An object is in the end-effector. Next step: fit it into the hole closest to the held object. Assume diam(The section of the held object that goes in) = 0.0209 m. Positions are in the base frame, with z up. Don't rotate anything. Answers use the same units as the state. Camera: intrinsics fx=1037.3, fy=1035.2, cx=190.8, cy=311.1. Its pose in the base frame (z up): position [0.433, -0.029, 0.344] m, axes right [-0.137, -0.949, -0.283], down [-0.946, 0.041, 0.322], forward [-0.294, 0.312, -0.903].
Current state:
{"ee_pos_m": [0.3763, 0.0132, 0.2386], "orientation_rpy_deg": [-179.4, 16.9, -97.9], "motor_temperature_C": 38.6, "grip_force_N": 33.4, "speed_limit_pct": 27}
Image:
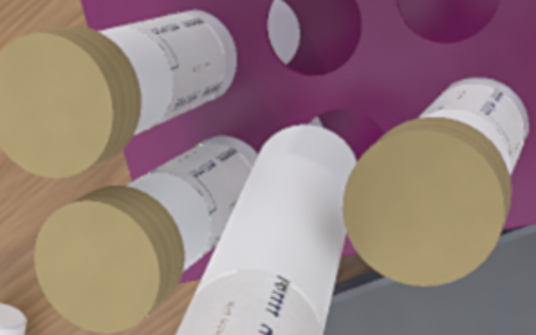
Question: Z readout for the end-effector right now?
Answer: 0.2386

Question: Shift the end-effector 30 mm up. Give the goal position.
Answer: [0.3763, 0.0132, 0.2686]

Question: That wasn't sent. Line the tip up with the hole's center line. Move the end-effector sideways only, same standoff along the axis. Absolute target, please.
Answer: [0.3738, 0.0124, 0.2386]
